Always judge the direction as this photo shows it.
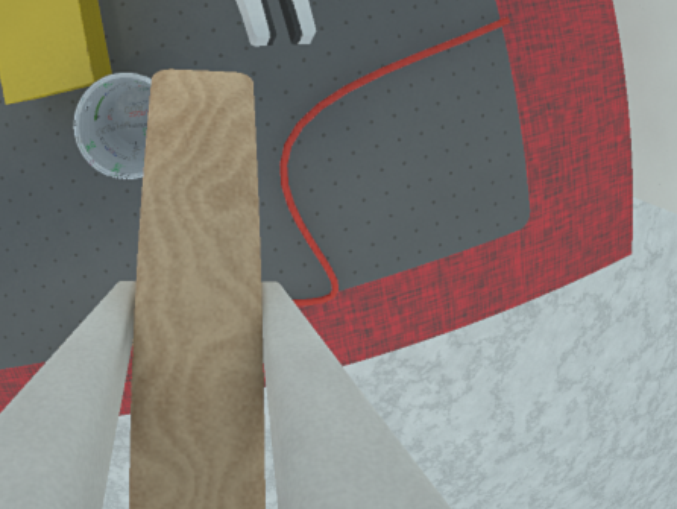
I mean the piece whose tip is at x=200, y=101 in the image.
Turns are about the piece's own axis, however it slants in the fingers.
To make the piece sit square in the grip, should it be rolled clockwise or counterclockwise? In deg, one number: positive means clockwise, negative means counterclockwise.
-5
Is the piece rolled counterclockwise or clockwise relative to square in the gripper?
clockwise
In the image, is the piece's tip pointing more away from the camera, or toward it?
away
